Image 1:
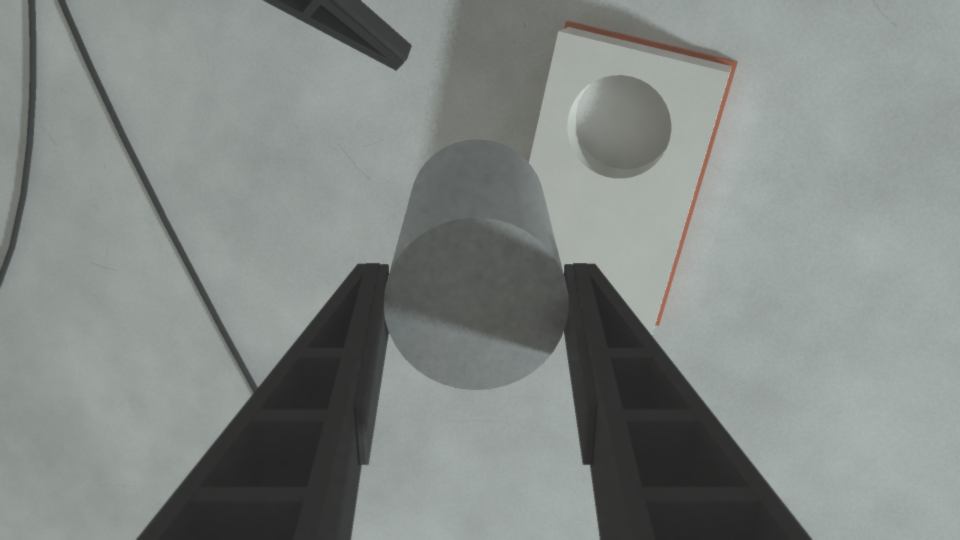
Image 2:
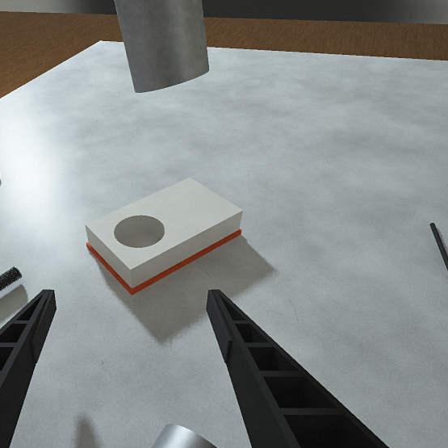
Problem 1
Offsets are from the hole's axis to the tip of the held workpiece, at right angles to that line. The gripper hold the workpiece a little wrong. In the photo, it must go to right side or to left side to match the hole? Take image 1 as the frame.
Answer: Right side
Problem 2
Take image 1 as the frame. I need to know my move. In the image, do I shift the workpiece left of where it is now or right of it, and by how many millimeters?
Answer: Right of it, 18.3 mm
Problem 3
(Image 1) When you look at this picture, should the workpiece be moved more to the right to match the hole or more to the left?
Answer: right
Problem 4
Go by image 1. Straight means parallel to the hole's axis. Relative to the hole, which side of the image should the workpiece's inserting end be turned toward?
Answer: Right
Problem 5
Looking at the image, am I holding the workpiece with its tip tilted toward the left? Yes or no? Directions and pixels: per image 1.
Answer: Yes
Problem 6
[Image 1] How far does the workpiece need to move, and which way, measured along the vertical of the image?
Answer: 3.6 mm toward the top
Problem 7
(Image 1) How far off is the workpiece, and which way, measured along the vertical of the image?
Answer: 3.6 mm toward the bottom
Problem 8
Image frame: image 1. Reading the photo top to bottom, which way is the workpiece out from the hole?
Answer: Toward the bottom
